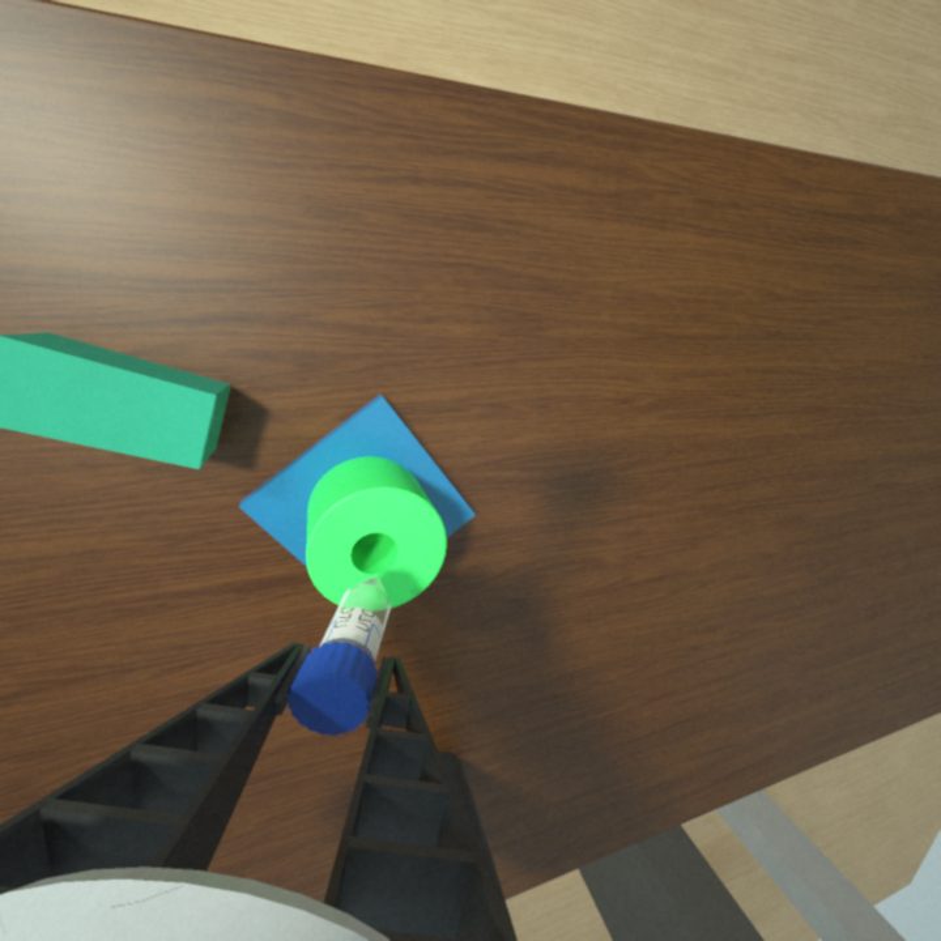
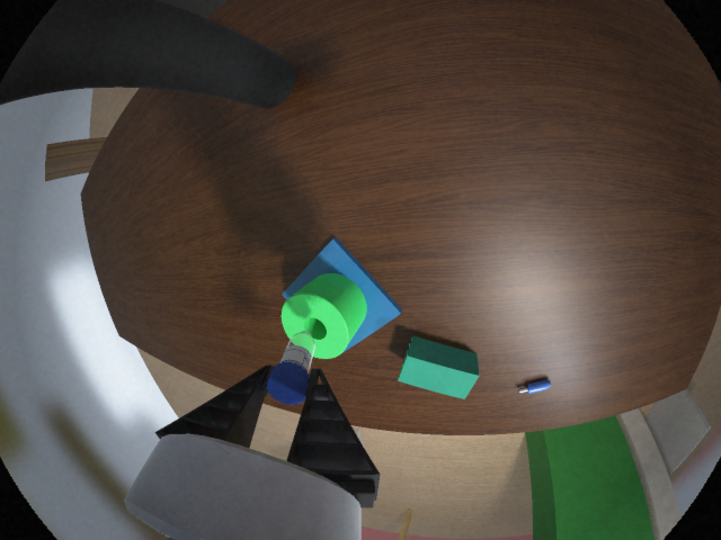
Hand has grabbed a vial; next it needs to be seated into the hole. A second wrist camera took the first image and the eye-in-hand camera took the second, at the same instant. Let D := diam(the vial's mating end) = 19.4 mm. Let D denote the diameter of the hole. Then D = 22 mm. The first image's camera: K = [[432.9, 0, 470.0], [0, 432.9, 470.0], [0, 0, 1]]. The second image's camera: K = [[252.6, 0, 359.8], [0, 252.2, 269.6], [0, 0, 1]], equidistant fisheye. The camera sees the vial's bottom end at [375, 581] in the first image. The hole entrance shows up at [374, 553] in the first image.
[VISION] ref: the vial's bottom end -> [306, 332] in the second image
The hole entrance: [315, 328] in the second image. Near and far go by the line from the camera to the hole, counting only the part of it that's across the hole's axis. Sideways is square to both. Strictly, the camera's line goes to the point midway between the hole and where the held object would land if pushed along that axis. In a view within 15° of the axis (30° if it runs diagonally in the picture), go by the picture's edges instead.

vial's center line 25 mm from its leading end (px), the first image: [361, 616]
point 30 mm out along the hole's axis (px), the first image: [383, 589]
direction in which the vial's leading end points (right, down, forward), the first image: [0.00, -0.30, 0.95]
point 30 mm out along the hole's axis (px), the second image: [296, 348]
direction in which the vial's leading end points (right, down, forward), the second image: [0.00, -0.30, 0.95]
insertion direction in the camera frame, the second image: [0.32, -0.32, 0.89]
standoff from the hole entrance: 14.6 mm
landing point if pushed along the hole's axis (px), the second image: [315, 323]
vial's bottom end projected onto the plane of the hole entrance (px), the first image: [371, 564]
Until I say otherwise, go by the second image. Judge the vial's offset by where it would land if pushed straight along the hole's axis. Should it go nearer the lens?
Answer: No
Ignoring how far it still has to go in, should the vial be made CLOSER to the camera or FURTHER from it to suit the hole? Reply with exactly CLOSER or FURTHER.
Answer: FURTHER
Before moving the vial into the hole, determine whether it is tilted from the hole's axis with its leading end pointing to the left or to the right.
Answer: left
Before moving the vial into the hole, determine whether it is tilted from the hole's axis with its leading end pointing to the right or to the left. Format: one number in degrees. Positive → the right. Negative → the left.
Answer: -13
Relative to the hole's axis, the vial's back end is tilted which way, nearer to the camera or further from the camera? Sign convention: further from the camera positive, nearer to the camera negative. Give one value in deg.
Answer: -14
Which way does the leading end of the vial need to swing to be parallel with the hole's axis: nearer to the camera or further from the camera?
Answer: nearer
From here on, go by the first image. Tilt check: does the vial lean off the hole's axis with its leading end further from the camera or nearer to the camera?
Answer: further
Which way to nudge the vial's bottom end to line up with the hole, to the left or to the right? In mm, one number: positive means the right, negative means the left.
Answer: 2.6
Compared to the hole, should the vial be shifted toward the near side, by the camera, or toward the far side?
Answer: Toward the near side, 5.4 mm.
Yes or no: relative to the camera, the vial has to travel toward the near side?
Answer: Yes
